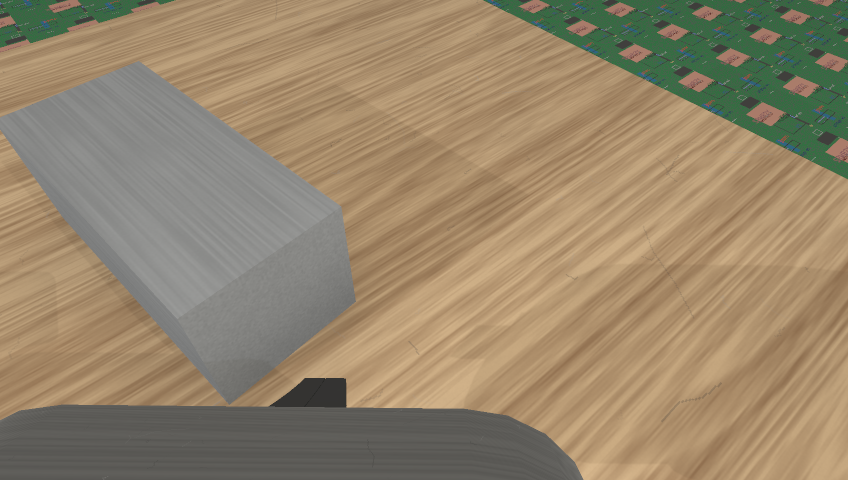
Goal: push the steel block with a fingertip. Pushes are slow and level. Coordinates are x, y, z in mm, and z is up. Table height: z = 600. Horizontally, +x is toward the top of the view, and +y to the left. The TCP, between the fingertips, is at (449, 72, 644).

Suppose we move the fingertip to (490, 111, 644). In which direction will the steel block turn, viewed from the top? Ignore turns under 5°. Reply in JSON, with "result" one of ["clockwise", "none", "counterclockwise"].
{"result": "none"}
